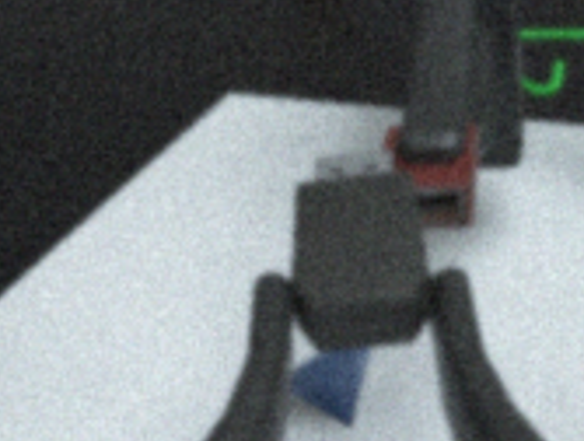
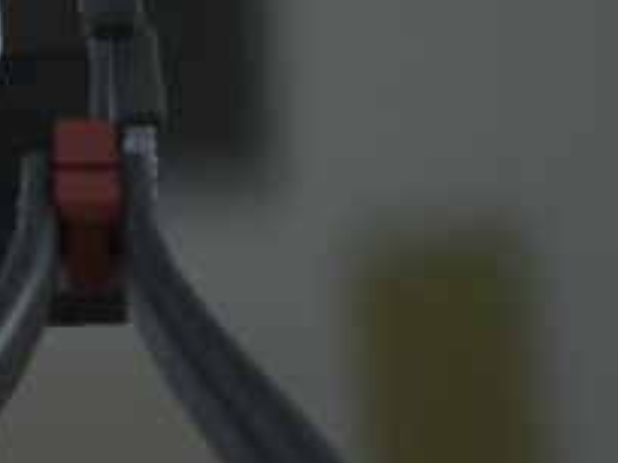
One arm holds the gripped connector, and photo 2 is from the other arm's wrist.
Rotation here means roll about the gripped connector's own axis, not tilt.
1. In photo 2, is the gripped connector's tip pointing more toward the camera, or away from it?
Toward
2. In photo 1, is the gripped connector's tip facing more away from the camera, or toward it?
Away
